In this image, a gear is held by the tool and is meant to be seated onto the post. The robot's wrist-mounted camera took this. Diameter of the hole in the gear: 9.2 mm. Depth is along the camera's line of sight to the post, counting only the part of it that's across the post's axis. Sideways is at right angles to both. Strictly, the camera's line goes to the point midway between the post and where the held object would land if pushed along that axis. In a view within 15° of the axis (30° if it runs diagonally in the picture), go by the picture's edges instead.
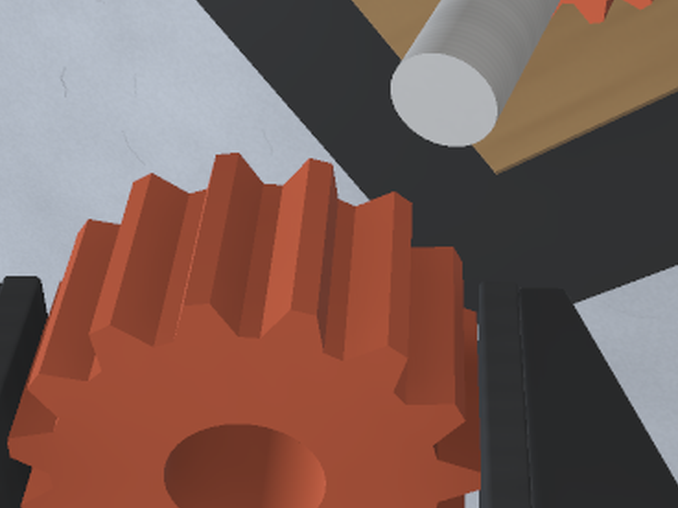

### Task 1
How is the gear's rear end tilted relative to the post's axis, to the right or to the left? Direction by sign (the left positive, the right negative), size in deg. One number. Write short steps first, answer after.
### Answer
Leading end at (268, 320)
10 mm back along its center line: (251, 437)
If it were straight, that would be at (196, 435)
The difference has a component of 47.7 px to the right
At about 17.07 px/mm, that's 47.7 / 17.07 = 2.8 mm
Its rear end leans asin(2.8 / 10) = 16° that way, so its leading end points to the left
So: -16

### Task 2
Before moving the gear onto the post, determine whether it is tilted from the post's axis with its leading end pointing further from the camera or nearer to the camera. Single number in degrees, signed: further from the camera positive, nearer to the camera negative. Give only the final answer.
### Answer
+11
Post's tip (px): (443, 100)
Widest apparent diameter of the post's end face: 113 px
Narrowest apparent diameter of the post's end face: 85 px
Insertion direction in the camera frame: [0.35, -0.56, 0.75]
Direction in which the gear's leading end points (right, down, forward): [0.02, -0.55, 0.83]
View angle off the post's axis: 41°
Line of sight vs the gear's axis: 43°
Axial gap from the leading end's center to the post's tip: 26.6 mm
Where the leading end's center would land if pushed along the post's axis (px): (411, 90)
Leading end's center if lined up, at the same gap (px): (306, 334)
